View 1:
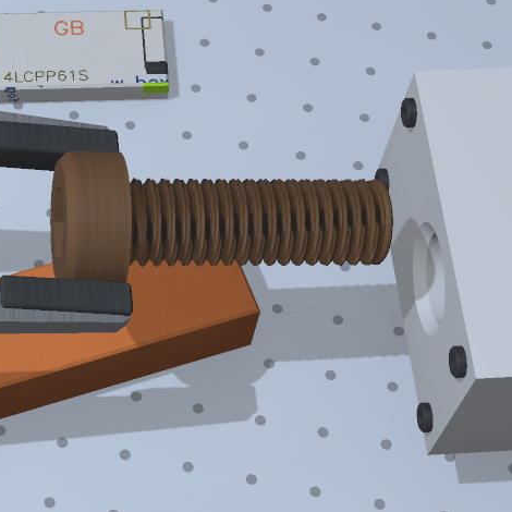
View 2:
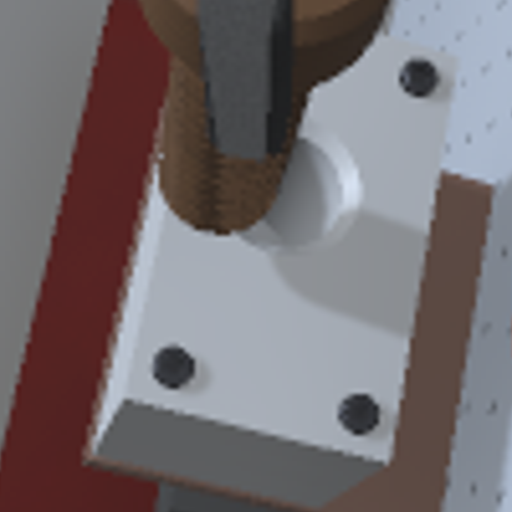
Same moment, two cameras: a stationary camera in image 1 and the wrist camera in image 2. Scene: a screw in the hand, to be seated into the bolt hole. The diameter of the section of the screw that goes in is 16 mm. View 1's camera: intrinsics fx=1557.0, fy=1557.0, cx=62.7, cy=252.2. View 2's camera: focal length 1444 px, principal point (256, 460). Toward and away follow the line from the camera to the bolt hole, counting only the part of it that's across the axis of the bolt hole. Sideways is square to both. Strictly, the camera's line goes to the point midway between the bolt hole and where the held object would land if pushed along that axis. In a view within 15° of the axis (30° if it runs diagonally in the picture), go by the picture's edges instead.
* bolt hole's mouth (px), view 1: (428, 279)
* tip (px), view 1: (379, 222)
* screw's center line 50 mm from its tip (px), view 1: (105, 222)
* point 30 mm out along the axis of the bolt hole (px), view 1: (266, 287)
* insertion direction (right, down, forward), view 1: [1.00, -0.05, 0.04]
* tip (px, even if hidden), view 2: (218, 180)
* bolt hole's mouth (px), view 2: (287, 184)
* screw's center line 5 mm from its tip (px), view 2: (222, 163)
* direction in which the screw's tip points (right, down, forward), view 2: [-0.12, 0.23, 0.97]
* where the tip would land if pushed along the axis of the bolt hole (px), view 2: (204, 208)
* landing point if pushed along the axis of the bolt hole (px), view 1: (434, 219)

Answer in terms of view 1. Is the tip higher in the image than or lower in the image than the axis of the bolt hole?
higher

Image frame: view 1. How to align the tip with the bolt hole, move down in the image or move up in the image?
down

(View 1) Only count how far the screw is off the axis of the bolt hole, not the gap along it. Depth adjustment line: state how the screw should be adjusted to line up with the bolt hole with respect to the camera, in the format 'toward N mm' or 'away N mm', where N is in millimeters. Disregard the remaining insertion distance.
away 6.3 mm

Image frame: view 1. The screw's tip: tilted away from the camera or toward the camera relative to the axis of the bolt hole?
away
